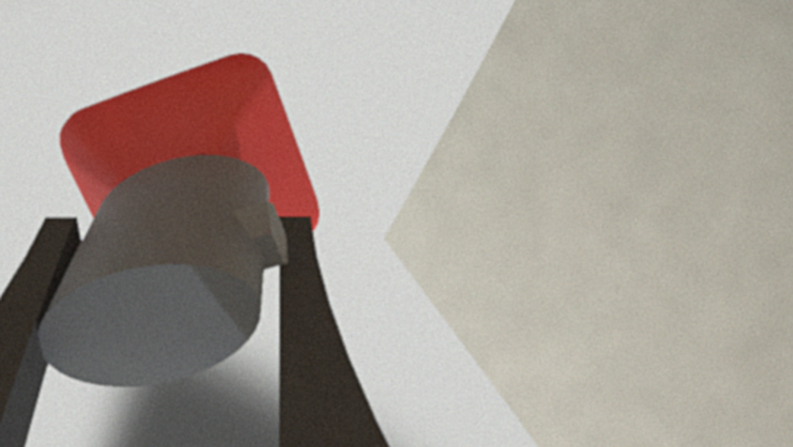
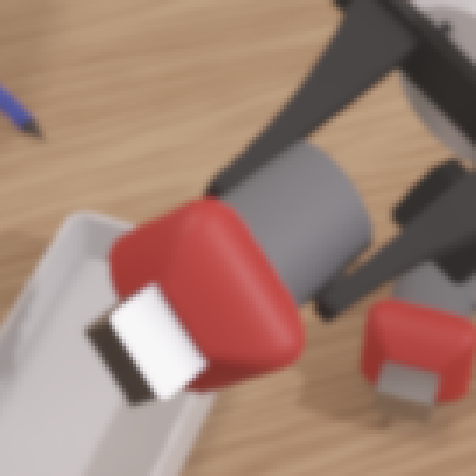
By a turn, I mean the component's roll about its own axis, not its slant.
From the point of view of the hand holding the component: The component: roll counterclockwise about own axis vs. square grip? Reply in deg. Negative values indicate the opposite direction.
19.1
